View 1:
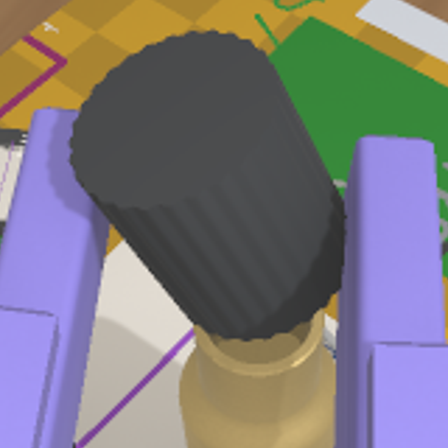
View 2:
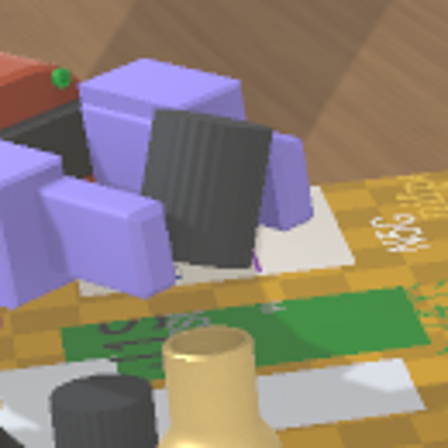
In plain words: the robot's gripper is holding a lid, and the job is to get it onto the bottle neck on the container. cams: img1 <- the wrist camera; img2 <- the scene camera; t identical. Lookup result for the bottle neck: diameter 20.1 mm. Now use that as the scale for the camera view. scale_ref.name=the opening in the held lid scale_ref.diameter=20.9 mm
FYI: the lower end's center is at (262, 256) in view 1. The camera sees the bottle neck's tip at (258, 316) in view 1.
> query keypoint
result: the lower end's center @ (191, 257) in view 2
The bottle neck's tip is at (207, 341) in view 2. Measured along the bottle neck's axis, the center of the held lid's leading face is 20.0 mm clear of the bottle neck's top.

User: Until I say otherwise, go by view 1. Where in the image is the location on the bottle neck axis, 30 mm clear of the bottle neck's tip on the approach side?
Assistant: (256, 205)
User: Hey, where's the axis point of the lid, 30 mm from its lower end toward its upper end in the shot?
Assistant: (175, 122)
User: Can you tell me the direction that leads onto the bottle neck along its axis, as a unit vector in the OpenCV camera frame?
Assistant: [0.06, 0.75, 0.66]
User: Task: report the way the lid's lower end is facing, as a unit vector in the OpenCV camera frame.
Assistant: [0.38, 0.71, 0.58]
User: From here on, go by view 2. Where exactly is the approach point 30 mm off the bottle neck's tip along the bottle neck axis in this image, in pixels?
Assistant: (194, 215)
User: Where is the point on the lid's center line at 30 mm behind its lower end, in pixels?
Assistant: (213, 125)
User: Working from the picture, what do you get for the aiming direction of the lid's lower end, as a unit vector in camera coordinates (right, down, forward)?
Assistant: [-0.18, 0.98, 0.10]
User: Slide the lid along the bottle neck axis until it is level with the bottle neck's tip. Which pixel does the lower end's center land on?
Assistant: (200, 341)
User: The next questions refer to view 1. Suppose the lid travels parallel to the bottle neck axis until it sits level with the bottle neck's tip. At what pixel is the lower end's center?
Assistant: (262, 325)
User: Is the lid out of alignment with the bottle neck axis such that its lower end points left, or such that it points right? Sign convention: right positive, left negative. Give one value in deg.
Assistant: 19.0
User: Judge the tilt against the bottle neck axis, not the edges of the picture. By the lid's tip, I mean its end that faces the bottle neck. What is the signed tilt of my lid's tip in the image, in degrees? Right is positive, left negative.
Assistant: 19.0°
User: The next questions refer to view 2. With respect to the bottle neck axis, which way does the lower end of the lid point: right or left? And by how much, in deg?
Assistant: Left, 14.7°
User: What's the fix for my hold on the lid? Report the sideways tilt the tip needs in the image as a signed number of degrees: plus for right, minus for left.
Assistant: 14.7°
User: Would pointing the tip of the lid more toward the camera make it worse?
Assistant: Yes
